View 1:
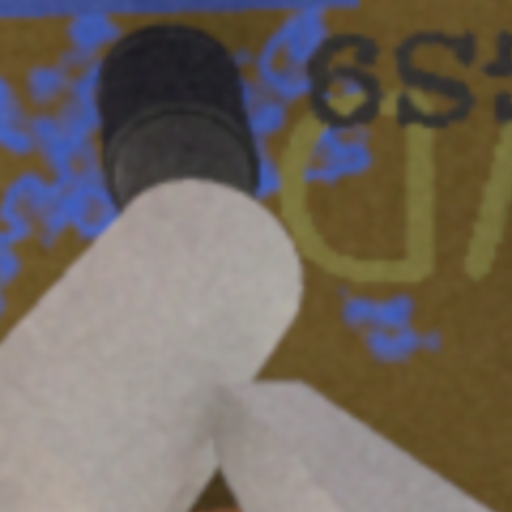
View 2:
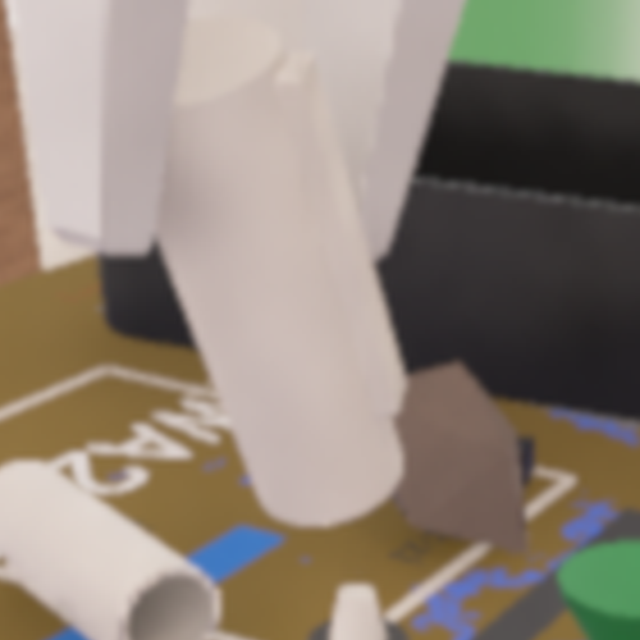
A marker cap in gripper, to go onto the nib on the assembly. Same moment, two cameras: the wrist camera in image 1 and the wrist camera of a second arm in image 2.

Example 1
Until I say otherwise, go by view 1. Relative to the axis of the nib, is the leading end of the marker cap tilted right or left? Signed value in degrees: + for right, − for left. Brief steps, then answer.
Leading end at [205, 267]
30 mm back along its center line: [86, 417]
If it were straight, that would be at [234, 440]
The difference has a component of 143.7 px left
At about 14.23 px/mm, that's 143.7 / 14.23 = 10.1 mm
Its tail end leans asin(10.1 / 30) = 20° that way, so its leading end points right
So: 20

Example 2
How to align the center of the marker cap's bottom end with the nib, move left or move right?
Left

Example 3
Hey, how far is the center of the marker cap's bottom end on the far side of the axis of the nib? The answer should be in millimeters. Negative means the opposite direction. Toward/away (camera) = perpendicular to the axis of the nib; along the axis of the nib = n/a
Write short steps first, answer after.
View 1: leading end at [205, 267], nib at [191, 236]
View 2: leading end at [331, 476], nib at [356, 591]
Let g be the gap along the axis, d the offset away from view 1's camera, and s the offset to the right in view 1
s ≈ 0.7 mm
In view 1 it looks 2.7 mm out along the axis: 0.4 g + 0.92 d = 2.7
In view 2 it looks 12.6 mm out along the axis: 0.89 g - 0.22 d + 0.41 s = 12.6
Solving: g = 13.1 mm, d = -2.8 mm
So: -2.8
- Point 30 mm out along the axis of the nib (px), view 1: [216, 390]
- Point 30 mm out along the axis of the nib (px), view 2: [345, 333]
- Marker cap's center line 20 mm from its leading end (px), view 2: [279, 326]
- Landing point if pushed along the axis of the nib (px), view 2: [336, 584]
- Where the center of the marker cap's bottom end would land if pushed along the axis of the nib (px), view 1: [194, 207]

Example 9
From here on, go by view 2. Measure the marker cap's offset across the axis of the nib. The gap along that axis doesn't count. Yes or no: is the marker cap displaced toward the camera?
No

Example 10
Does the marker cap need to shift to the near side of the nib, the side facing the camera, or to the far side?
near
